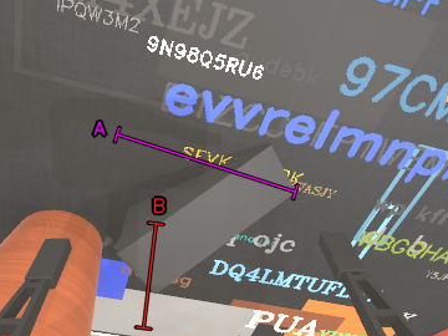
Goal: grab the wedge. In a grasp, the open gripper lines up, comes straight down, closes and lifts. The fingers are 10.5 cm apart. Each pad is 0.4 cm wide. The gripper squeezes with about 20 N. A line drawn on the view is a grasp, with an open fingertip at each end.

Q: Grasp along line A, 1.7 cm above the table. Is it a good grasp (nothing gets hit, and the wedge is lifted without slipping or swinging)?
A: No.
